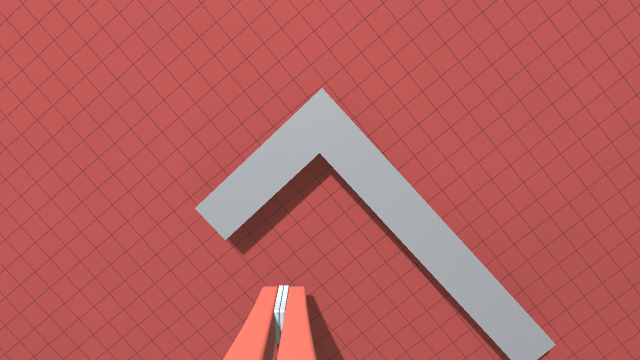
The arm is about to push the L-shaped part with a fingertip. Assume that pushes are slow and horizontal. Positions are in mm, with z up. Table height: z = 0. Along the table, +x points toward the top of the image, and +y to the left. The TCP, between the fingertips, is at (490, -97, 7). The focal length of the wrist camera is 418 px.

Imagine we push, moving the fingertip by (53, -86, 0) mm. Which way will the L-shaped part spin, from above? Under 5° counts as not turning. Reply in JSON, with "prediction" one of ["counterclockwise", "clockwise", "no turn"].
{"prediction": "counterclockwise"}
